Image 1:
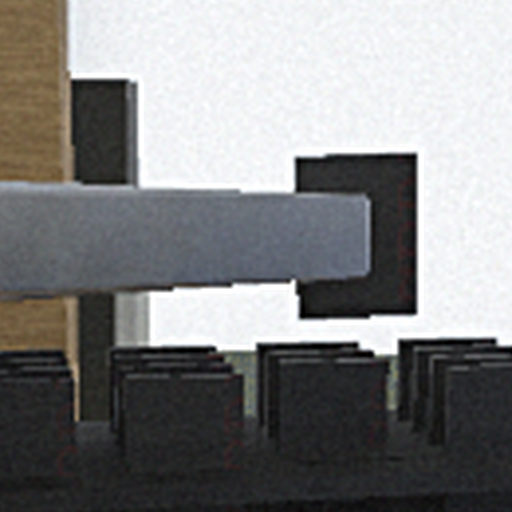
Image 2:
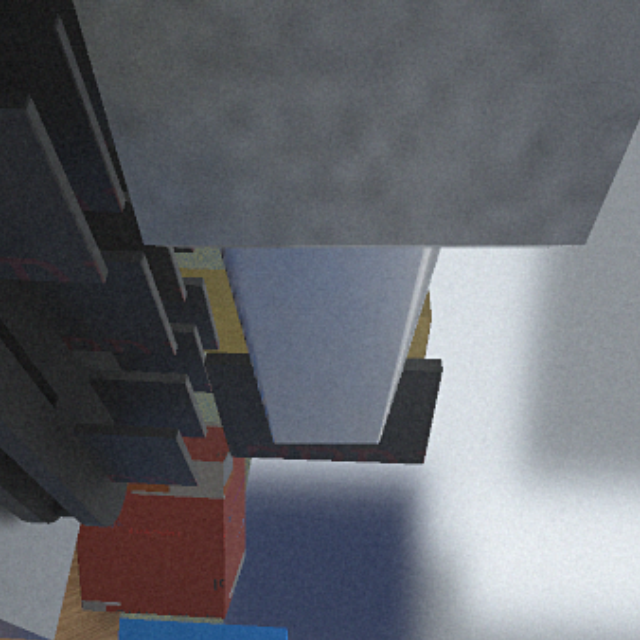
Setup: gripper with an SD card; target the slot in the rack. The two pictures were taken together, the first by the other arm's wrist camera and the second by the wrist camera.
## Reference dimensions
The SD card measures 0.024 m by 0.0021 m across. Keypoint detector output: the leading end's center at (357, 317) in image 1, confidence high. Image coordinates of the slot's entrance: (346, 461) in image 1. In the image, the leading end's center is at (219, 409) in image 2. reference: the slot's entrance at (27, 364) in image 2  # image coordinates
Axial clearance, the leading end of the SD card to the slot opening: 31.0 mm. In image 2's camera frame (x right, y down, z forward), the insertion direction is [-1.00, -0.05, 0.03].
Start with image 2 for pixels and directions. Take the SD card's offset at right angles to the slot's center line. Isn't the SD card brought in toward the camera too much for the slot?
Yes
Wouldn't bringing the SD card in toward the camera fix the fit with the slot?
No
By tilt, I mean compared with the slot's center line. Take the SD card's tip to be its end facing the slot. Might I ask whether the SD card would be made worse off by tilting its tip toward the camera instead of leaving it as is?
No
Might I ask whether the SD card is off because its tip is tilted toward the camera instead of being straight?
No
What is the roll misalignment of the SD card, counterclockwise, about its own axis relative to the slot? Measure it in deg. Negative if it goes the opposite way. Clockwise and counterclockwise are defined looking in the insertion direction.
-7
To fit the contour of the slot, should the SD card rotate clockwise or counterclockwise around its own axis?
counterclockwise
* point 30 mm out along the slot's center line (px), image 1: (348, 318)
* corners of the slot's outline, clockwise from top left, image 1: (287, 462), (400, 457), (404, 460), (290, 465)
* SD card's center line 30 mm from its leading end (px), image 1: (355, 164)
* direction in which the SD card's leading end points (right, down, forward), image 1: [0.03, 0.97, 0.24]
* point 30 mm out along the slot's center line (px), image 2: (217, 373)
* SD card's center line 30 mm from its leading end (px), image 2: (418, 416)
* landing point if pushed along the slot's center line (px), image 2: (17, 399)
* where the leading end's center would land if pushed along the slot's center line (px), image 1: (354, 468)
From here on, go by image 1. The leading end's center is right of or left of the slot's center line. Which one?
right
